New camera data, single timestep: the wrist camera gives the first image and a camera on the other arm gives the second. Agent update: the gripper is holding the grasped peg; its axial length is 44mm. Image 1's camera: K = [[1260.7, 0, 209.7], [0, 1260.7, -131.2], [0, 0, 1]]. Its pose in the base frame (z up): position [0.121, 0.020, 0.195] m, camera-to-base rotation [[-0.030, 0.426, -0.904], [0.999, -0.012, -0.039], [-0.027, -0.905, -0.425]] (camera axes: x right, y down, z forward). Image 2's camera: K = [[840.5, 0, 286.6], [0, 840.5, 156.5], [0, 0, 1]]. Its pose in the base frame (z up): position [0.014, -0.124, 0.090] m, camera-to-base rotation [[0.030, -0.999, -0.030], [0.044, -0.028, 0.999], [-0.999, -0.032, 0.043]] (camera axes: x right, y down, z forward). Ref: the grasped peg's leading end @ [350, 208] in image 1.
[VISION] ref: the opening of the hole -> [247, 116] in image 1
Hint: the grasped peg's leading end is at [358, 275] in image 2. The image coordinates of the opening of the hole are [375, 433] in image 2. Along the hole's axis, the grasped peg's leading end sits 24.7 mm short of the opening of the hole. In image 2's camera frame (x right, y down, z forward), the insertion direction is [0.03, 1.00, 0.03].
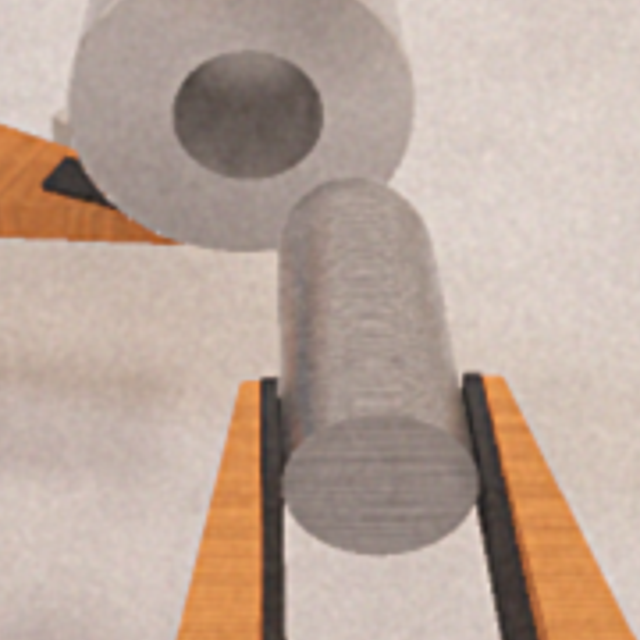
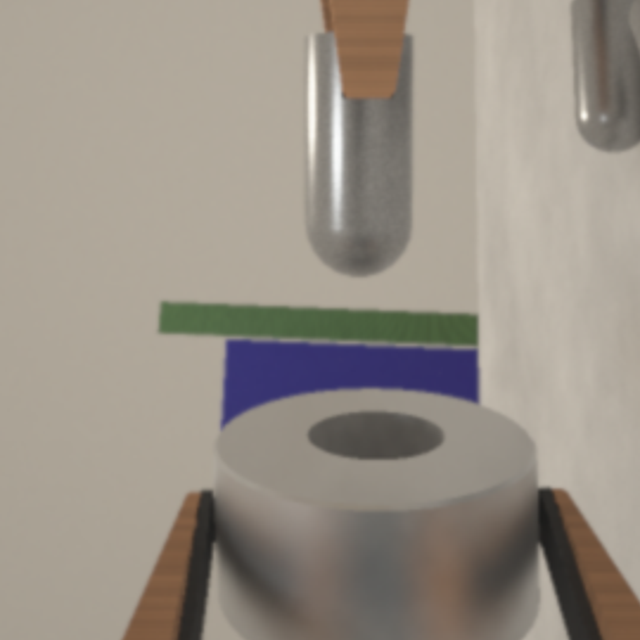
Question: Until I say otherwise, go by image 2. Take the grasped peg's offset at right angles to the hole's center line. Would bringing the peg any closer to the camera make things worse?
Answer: No
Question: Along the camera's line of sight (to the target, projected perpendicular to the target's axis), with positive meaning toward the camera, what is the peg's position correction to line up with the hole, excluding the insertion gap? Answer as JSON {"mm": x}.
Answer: {"mm": 13.7}
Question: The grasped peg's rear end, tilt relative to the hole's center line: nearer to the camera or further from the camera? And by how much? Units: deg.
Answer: 0 deg
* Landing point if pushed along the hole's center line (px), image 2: [361, 407]
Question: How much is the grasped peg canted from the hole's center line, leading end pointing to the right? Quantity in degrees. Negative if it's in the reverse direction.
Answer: -1
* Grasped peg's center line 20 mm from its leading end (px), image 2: [358, 167]
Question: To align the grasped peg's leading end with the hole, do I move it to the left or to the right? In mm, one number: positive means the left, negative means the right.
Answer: -2.3
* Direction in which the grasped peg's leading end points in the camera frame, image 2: [0.00, 1.00, 0.03]
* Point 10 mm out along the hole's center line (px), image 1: [247, 154]
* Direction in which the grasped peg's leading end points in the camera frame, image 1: [0.03, -0.40, 0.92]
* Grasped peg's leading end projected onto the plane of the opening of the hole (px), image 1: [338, 106]
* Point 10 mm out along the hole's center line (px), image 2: [374, 375]
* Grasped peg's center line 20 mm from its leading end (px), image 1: [361, 316]
